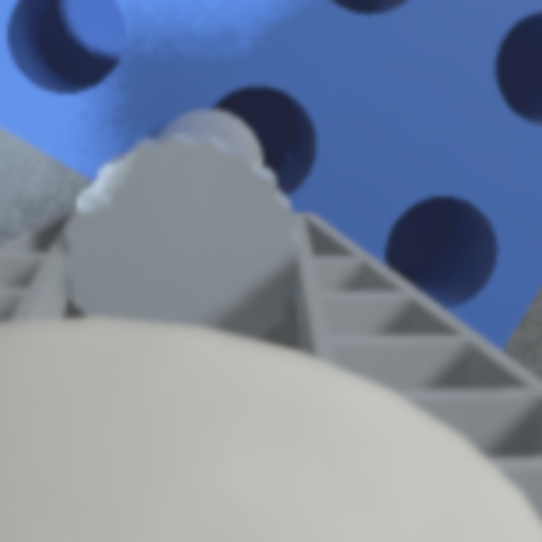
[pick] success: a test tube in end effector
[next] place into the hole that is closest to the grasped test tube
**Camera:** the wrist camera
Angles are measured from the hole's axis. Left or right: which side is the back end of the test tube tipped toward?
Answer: Left
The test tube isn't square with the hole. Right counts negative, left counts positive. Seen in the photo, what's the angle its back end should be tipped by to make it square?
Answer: -2.0°
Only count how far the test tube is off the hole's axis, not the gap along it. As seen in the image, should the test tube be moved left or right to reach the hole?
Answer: Right
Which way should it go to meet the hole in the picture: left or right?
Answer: Right
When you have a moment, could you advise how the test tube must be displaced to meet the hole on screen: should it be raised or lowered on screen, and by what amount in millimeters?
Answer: Raised, 4 mm
